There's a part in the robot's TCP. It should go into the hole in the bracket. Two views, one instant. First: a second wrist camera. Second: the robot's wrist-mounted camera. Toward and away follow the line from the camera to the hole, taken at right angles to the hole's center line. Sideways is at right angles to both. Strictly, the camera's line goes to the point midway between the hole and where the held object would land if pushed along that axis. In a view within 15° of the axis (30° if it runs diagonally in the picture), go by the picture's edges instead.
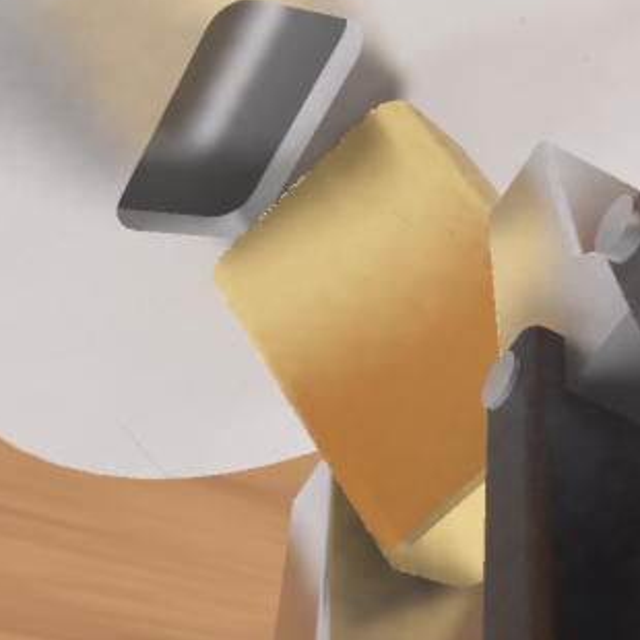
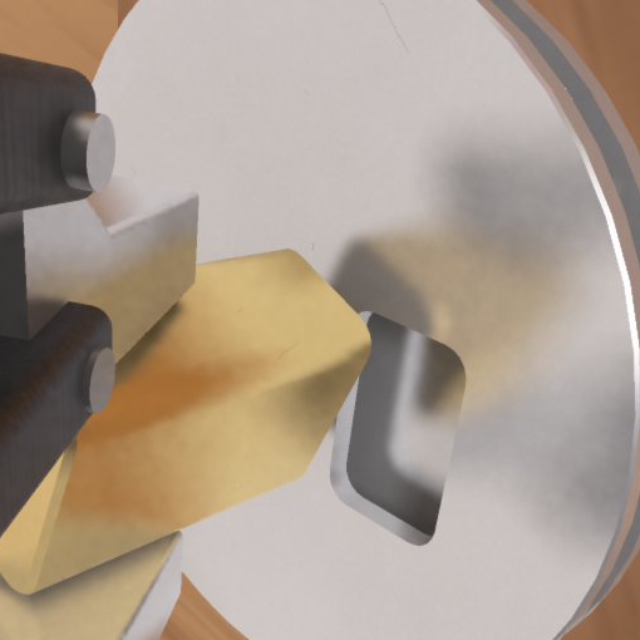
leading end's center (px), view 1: [339, 213]
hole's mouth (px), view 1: [239, 127]
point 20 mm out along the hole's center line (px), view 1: [331, 259]
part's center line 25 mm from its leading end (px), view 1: [456, 378]
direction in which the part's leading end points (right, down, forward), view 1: [-0.49, -0.72, 0.49]
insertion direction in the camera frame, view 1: [-0.49, -0.72, 0.49]
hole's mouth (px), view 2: [392, 431]
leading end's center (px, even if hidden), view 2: [292, 368]
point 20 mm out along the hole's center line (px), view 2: [279, 479]
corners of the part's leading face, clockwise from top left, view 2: [287, 243], [378, 337], [297, 482], [222, 395]
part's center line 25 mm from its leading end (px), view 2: [127, 419]
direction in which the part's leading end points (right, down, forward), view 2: [0.62, -0.29, 0.73]
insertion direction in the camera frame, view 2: [0.62, -0.29, 0.73]
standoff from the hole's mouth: 6 mm
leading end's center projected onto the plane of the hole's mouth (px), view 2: [324, 359]
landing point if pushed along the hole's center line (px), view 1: [313, 178]
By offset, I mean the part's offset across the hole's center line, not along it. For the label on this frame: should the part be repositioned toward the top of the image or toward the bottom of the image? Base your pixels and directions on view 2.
Bottom
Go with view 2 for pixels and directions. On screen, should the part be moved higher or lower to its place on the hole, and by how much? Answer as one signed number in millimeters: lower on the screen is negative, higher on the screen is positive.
-12 mm
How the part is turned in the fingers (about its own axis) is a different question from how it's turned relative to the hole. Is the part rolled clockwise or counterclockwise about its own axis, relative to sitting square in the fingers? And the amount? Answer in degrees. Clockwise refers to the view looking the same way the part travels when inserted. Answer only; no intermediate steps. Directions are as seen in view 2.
clockwise, 22°
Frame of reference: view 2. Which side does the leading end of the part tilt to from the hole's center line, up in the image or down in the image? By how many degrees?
0°
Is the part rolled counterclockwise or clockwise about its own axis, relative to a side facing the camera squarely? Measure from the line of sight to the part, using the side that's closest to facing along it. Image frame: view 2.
counterclockwise
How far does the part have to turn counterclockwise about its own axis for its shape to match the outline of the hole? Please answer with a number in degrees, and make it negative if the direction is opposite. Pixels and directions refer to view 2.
+22
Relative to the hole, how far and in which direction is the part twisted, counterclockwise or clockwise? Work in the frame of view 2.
It's twisted 22° clockwise.
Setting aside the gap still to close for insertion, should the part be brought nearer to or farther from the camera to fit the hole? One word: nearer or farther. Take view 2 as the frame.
nearer
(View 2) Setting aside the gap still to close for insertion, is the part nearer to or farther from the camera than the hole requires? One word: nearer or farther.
farther
